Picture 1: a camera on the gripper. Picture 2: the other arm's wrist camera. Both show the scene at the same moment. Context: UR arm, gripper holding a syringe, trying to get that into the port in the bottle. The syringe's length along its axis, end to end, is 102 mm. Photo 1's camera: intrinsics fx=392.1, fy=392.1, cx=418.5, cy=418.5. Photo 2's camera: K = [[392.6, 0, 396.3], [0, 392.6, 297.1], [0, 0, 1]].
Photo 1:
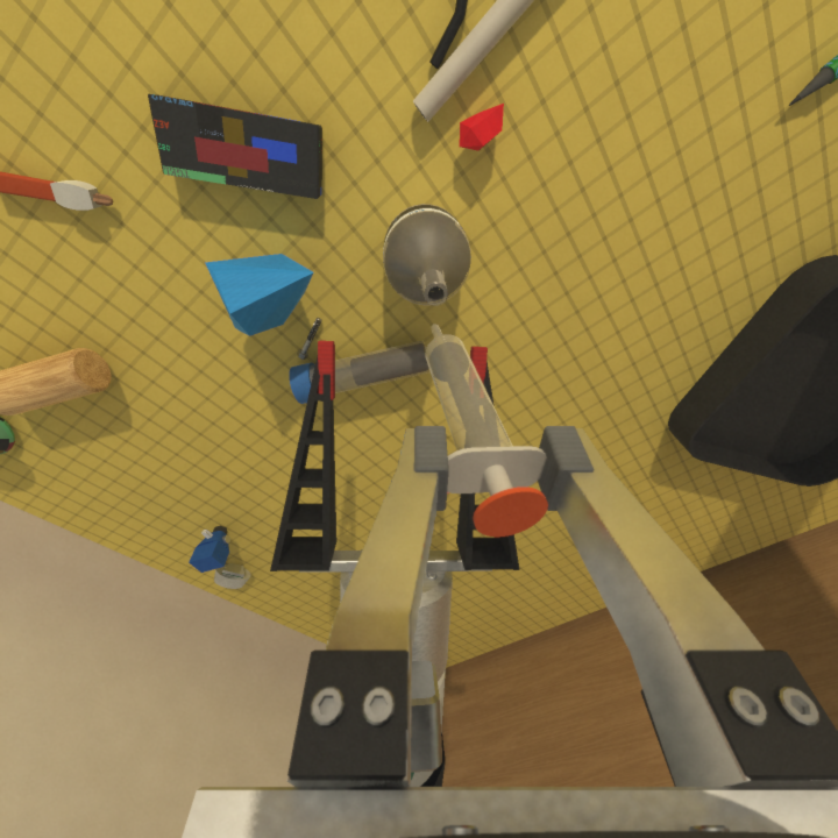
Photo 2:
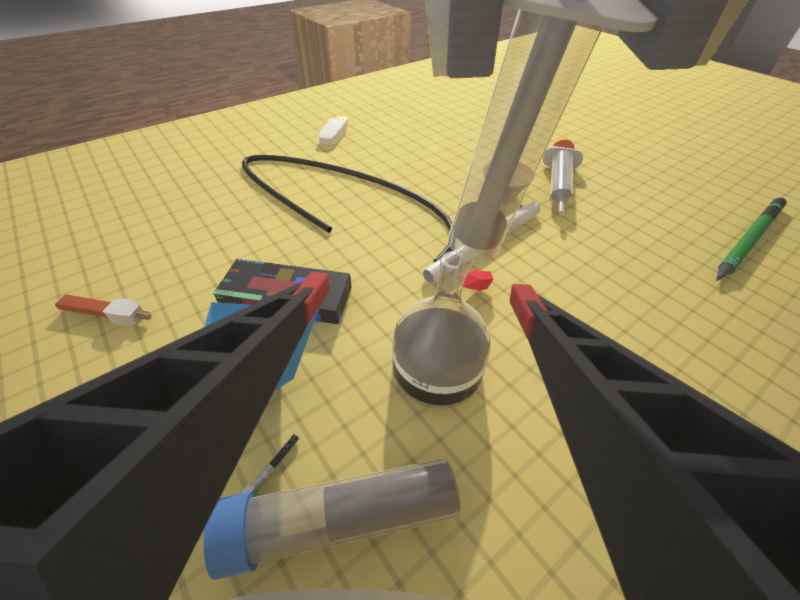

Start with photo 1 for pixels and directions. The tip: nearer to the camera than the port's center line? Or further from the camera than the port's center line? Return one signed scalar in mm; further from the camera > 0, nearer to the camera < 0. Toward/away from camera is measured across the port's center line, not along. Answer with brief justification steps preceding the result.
Photo 1: tip at (434, 327), port at (436, 294)
Photo 2: tip at (457, 284), port at (454, 259)
Let g be the gap along the axis, d the offset away from photo 1's camera, and s the offset to the right in photo 1
s ≈ -3.8 mm
In photo 1 it looks 13.6 mm out along the axis: 0.34 g + 0.94 d + 0.03 s = 13.6
In photo 2 it looks -8.8 mm out along the axis: 0.75 g - 0.6 d + 0.27 s = -8.8
Solving: g = 1.0 mm, d = 14.2 mm
Answer: 14.2
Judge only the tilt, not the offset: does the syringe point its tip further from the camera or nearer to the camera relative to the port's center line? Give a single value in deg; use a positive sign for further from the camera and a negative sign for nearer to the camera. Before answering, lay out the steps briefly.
Tip at (434, 327)
50 mm back along its center line: (462, 394)
If it were straight, that would be at (447, 385)
The difference has a component of 13.0 px further from the camera
At about 2.33 px/mm, that's 13.0 / 2.33 = 5.6 mm
Its back end leans asin(5.6 / 50) = 6° that way, so its tip points nearer to the camera
Answer: -6
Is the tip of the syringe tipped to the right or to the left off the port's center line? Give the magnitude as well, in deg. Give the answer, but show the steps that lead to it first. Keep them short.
Tip at (434, 327)
50 mm back along its center line: (462, 394)
If it were straight, that would be at (447, 385)
The difference has a component of 12.7 px to the right
At about 2.81 px/mm, that's 12.7 / 2.81 = 4.5 mm
Its back end leans asin(4.5 / 50) = 5° that way, so its tip points to the left
Answer: Left, 5°
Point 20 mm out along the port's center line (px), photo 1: (440, 312)
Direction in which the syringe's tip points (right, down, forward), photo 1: [-0.17, -0.66, 0.73]
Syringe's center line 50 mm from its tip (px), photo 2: (503, 165)
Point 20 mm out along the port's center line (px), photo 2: (460, 217)
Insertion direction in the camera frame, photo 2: [-0.01, 0.68, 0.74]
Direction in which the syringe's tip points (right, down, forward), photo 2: [-0.12, 0.60, 0.79]
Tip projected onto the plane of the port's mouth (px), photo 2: (456, 286)
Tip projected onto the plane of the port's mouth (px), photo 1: (434, 326)
